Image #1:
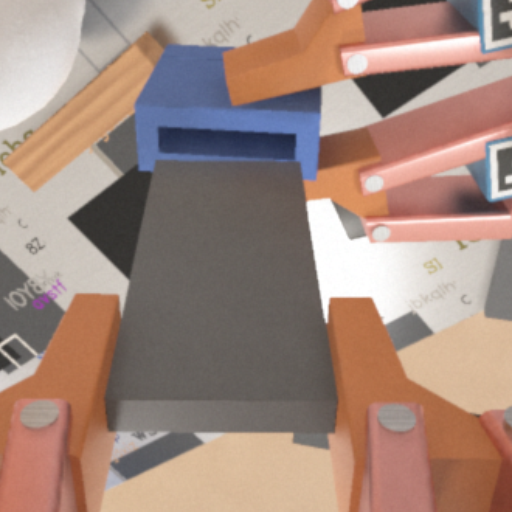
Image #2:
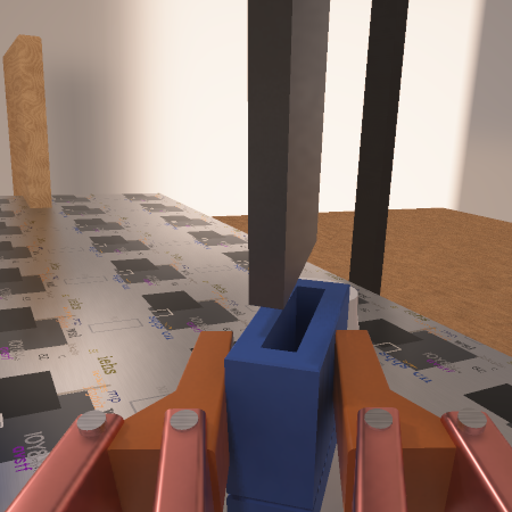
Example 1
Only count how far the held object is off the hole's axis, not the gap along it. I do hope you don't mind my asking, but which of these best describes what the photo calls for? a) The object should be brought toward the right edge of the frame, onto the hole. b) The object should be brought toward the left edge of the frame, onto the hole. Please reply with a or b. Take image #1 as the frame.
b

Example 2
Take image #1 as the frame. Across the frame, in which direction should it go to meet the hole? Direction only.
left

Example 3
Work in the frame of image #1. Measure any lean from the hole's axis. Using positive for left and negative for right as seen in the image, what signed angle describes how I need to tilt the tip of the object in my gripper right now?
-6°

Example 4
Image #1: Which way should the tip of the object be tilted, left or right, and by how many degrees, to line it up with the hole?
Right, 6 degrees

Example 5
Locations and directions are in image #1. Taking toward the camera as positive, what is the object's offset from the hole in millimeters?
-1.7 mm

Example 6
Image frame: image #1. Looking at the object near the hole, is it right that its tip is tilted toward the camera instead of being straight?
No

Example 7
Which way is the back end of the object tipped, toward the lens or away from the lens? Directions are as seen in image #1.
Toward the lens
